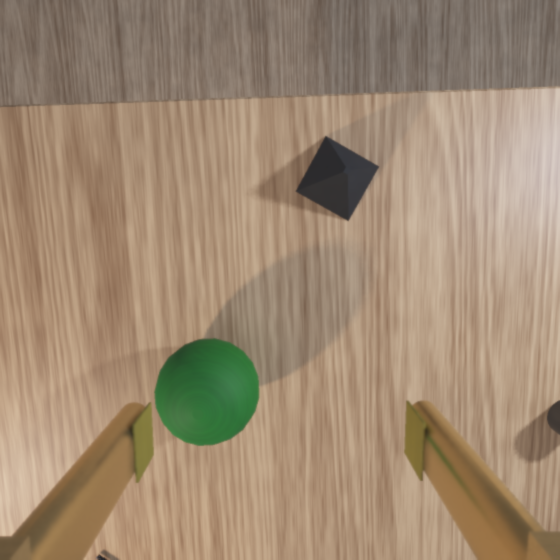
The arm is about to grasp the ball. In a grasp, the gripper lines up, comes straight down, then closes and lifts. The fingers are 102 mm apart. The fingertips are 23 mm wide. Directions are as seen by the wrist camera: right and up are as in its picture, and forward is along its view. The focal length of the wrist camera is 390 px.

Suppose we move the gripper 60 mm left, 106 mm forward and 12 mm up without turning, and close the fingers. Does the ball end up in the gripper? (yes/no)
no
